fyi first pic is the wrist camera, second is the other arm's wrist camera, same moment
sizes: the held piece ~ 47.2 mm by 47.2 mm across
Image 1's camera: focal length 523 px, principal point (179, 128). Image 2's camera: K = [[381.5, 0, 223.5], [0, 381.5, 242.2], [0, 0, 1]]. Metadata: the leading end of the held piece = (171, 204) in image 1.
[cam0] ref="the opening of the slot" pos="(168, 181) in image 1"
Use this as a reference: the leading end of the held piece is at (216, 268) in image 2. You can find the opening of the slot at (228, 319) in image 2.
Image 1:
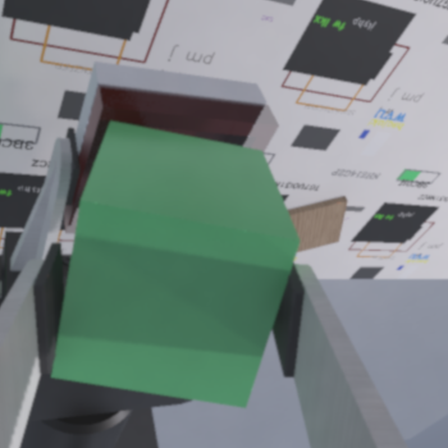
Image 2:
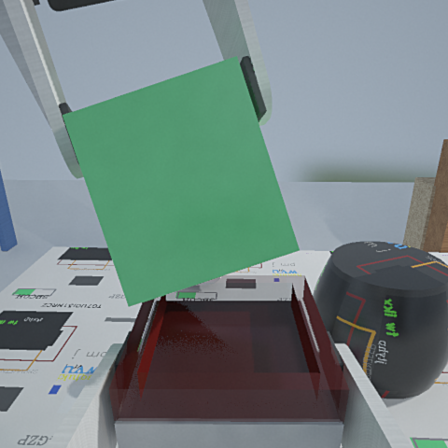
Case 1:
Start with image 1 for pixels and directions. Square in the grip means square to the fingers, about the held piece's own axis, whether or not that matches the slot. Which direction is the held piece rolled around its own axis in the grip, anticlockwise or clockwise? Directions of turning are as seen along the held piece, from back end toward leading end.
clockwise

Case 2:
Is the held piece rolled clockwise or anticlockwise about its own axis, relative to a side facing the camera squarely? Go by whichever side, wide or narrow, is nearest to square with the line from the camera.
clockwise

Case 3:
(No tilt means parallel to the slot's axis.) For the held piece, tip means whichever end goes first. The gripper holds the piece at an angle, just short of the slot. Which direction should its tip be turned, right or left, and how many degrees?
Left, 7 degrees

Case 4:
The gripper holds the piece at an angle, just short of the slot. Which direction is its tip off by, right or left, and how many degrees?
Right, 7 degrees

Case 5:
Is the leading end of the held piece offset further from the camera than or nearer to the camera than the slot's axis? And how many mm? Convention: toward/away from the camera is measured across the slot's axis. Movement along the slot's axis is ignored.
7 mm nearer

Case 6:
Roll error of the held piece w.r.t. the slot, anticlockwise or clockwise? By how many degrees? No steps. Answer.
4° anticlockwise

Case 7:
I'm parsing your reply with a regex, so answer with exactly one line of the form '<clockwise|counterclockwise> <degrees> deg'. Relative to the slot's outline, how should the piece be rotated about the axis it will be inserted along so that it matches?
clockwise 4 deg

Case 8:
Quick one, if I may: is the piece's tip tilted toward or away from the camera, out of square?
Away
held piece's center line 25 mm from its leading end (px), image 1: (170, 246)
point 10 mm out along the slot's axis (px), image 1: (174, 203)
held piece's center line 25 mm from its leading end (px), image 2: (191, 195)
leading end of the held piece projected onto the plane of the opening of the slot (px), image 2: (216, 309)
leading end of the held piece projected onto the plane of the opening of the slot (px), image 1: (162, 168)
